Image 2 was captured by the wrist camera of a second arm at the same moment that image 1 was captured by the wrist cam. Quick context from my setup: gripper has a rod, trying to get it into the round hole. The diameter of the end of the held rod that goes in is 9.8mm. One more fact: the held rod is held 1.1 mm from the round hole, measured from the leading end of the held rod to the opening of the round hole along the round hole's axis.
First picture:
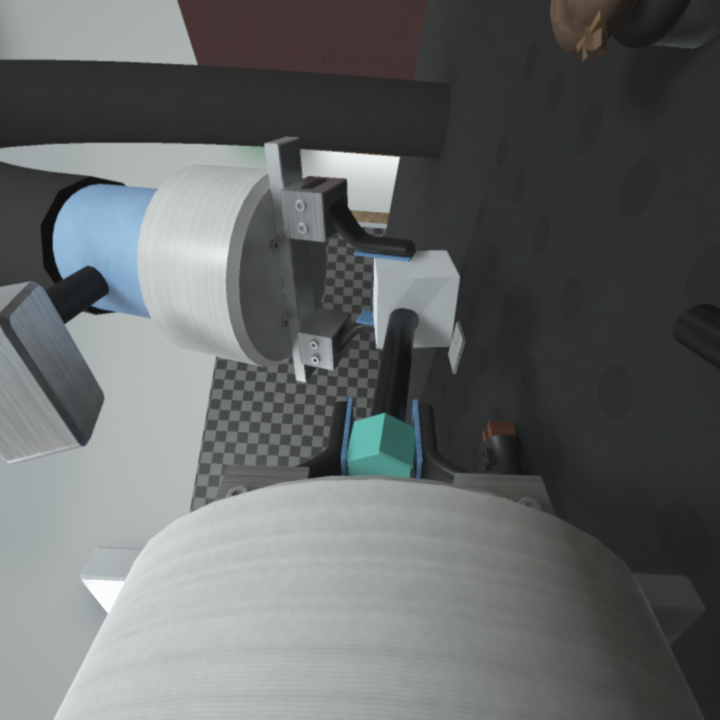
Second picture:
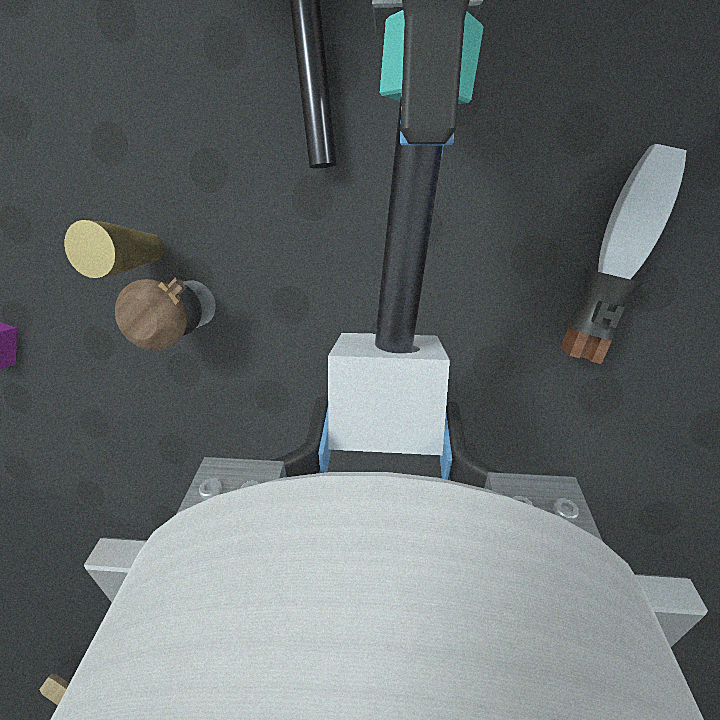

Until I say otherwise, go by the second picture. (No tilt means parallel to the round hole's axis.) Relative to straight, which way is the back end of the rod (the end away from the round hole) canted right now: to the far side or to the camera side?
Camera side
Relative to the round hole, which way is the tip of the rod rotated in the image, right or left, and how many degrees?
Left, 5 degrees
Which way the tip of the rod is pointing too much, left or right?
It points too much to the left.
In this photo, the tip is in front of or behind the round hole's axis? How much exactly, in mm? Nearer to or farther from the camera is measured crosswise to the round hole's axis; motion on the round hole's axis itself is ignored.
In front, 1.2 mm
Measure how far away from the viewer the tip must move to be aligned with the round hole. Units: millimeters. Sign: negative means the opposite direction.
1.2
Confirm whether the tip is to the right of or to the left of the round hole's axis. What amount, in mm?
Left, 1.5 mm
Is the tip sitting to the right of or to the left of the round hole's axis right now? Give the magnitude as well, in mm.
Left, 1.5 mm
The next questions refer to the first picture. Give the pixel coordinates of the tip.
(402, 319)
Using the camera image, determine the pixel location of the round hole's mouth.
(405, 321)
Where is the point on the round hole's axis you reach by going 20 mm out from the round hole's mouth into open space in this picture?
(411, 352)
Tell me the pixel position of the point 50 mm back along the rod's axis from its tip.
(386, 424)
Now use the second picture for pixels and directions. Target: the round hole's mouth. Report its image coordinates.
(399, 348)
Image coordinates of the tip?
(393, 345)
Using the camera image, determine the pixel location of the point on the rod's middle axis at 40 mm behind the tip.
(415, 174)
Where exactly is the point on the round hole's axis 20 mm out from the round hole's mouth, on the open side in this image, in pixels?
(402, 269)
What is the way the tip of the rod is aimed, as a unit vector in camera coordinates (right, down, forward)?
[-0.08, 0.90, 0.44]
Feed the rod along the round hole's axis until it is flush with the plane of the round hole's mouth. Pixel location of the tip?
(393, 349)
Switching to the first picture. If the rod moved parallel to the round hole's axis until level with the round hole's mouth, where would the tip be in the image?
(402, 318)
